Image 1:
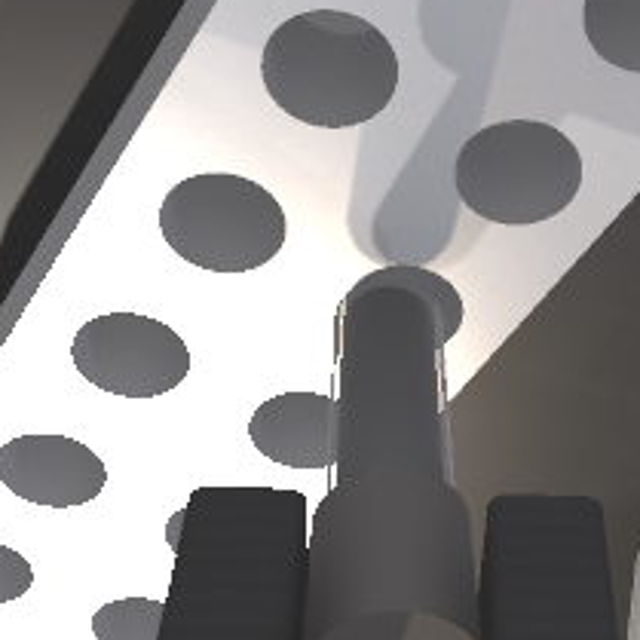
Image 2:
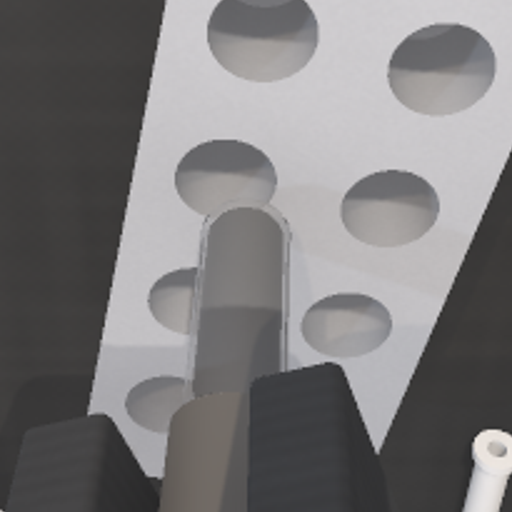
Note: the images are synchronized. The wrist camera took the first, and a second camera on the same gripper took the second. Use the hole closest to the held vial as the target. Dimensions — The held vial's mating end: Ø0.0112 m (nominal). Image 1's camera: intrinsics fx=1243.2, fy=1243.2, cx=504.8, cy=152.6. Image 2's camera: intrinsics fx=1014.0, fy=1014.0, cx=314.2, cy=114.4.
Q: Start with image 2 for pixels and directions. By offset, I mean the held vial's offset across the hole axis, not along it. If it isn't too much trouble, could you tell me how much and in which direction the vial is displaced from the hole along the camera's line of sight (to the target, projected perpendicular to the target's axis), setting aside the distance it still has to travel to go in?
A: 3.2 mm away from the camera

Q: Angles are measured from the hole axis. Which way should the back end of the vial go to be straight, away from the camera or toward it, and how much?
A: Toward the camera, 5 degrees.

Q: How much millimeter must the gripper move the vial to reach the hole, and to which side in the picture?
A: 2.9 mm to the left
